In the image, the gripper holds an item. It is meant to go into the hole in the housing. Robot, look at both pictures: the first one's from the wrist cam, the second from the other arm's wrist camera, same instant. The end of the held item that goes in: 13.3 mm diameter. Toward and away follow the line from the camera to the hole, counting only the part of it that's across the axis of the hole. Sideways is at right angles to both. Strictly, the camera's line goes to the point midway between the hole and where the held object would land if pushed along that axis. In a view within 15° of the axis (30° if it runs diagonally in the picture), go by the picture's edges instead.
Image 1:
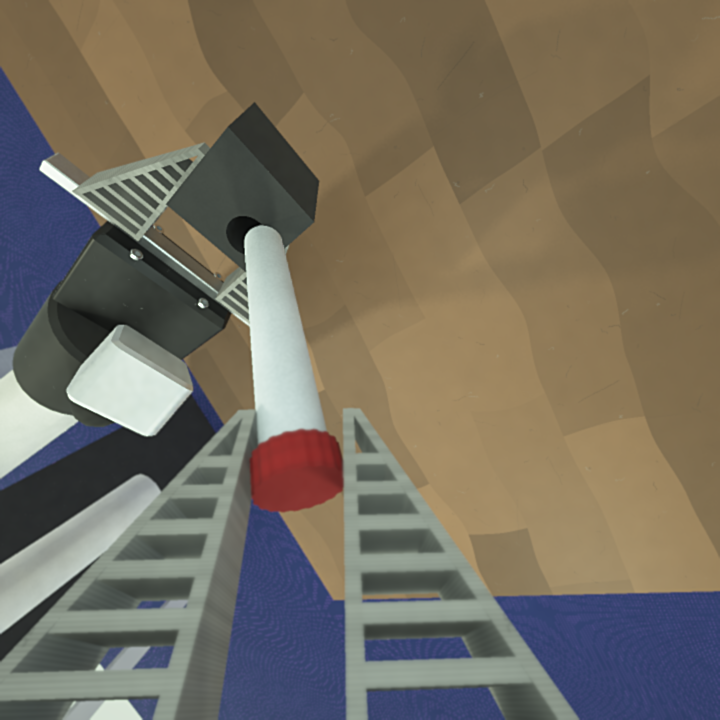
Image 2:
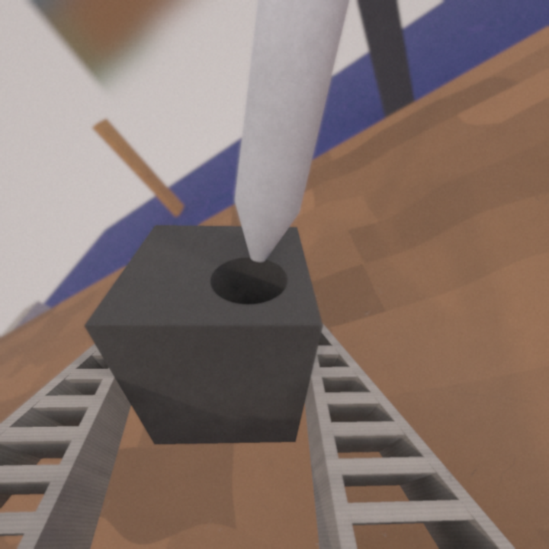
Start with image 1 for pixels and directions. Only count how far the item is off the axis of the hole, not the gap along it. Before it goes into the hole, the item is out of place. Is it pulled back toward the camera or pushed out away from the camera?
Pulled back
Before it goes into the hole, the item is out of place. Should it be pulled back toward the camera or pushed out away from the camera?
Pushed out
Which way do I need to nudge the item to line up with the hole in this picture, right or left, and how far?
Left, 3.9 mm
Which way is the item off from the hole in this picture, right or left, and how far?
Right, 3.9 mm
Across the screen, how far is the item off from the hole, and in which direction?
3.9 mm to the right
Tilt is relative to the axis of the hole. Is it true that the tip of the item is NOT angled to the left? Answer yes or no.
no
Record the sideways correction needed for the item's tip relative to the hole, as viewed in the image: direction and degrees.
Right, 11°
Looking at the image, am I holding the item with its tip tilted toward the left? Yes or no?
Yes
